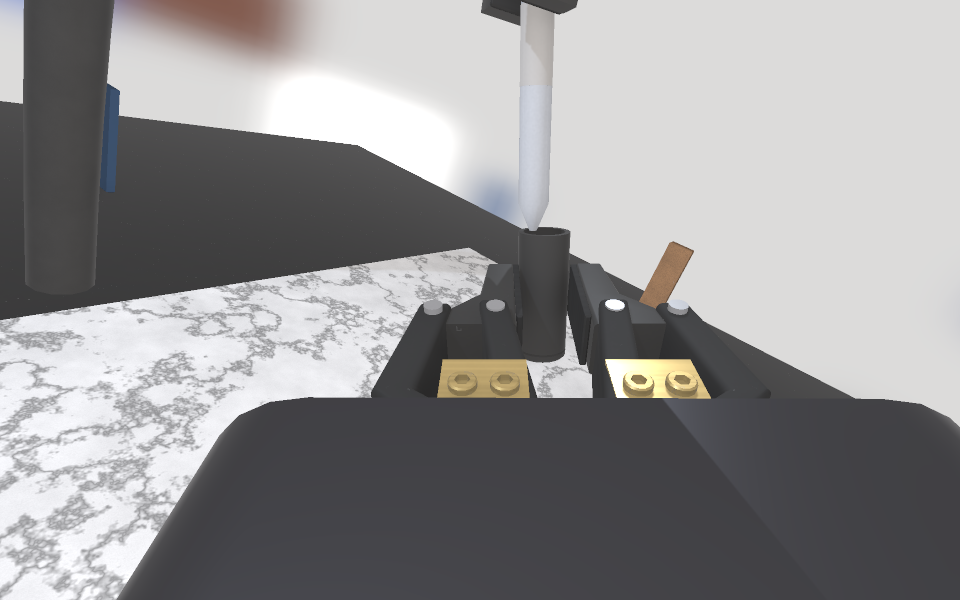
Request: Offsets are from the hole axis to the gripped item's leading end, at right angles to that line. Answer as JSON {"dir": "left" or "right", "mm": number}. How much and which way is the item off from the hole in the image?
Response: {"dir": "left", "mm": 3}
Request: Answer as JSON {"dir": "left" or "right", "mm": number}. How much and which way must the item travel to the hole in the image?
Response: {"dir": "right", "mm": 3}
